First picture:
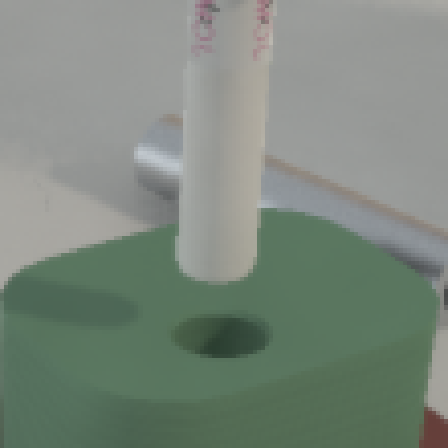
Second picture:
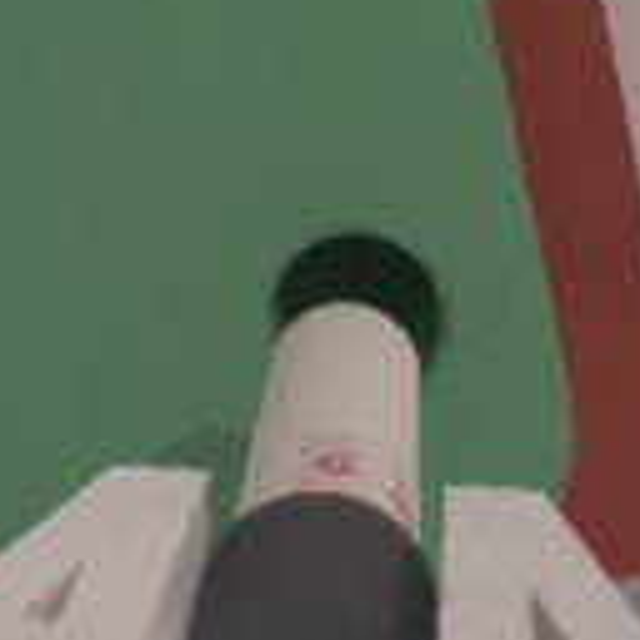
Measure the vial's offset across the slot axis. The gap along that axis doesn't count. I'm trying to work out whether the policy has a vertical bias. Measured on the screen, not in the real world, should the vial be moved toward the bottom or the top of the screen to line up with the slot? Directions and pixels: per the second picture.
Top
